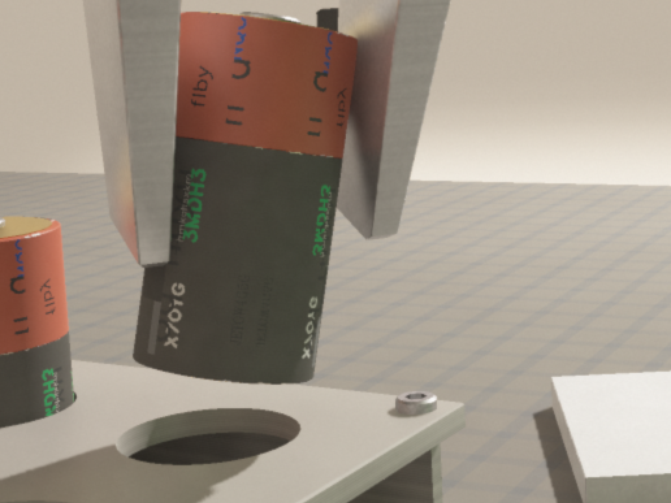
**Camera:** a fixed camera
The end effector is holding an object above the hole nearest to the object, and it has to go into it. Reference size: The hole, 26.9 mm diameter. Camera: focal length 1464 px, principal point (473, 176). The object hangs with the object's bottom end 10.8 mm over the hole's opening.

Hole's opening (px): (209, 434)
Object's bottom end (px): (223, 368)
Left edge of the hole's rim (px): (116, 443)
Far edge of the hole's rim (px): (208, 409)
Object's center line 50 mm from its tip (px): (269, 25)
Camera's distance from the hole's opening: 22.3 cm
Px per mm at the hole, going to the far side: 2.0
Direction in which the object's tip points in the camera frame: [-0.13, 0.99, 0.00]
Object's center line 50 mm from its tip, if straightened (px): (201, 21)
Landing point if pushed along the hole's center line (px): (228, 441)

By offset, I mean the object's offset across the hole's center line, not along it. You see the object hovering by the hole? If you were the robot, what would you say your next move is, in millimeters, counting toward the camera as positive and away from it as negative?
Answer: -3.9 mm

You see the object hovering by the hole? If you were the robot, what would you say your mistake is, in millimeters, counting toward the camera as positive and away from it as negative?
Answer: +3.9 mm

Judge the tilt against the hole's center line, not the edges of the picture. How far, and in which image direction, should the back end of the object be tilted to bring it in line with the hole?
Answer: 11° to the left

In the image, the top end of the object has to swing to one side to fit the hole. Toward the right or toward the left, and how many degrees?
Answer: Toward the left, 11°

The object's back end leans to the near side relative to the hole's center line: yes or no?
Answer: No
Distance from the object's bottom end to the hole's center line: 4.7 mm
